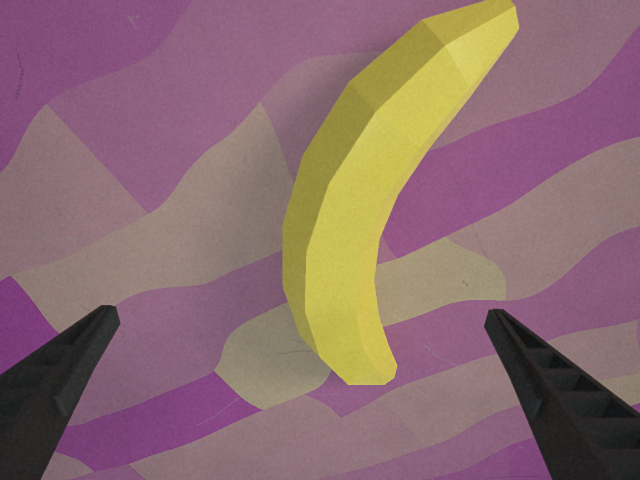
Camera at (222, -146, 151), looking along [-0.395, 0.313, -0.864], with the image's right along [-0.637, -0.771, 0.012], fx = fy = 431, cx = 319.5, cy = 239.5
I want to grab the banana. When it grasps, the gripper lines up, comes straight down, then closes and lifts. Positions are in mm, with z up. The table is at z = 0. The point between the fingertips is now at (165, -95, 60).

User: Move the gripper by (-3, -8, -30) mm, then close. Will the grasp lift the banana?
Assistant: No
